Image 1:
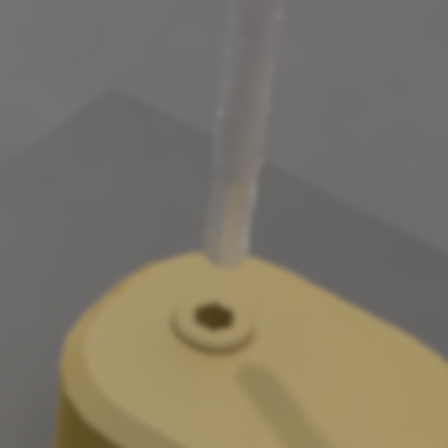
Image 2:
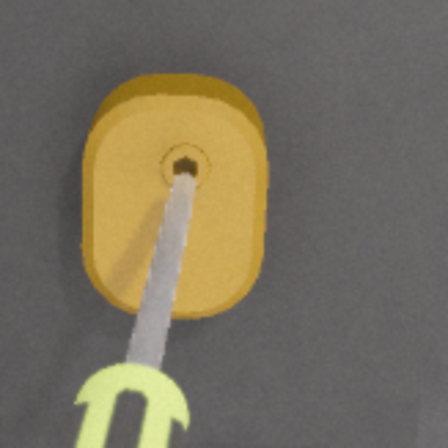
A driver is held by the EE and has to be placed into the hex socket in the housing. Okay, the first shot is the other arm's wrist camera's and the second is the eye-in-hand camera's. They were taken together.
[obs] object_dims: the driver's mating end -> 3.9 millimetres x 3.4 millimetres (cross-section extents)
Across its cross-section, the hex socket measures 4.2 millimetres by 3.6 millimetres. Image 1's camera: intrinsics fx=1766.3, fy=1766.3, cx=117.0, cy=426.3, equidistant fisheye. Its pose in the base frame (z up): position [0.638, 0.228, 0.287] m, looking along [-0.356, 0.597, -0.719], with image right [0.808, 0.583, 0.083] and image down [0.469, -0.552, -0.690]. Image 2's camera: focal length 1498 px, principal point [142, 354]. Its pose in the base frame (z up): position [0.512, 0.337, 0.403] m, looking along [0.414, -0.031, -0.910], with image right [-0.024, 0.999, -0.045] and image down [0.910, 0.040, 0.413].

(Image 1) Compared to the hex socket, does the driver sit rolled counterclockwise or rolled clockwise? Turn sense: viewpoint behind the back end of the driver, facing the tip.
Clockwise

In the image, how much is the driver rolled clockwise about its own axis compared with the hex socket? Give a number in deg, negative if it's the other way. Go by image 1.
15

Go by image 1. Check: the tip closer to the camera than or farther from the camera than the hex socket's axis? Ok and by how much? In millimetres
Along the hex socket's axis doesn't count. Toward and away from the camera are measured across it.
0.1 mm closer

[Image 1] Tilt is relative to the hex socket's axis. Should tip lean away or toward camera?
toward

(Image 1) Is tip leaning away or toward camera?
away

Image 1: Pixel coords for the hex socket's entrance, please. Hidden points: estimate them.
[214, 316]

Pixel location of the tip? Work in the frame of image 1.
[224, 256]

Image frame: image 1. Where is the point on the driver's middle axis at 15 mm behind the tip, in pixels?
[241, 125]

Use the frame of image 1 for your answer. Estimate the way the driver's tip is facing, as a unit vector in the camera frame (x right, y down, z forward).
[-0.05, 0.66, 0.75]

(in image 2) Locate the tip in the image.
[184, 184]

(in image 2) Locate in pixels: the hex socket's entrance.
[185, 169]

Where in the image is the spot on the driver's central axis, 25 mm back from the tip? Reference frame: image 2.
[171, 240]

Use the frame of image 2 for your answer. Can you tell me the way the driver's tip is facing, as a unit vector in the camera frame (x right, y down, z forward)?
[0.09, -0.41, 0.91]

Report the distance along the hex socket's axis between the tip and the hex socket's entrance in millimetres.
7.2 mm

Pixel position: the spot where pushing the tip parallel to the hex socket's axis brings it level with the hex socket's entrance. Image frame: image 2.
[185, 169]

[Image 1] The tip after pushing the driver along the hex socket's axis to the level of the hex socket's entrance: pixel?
[214, 316]
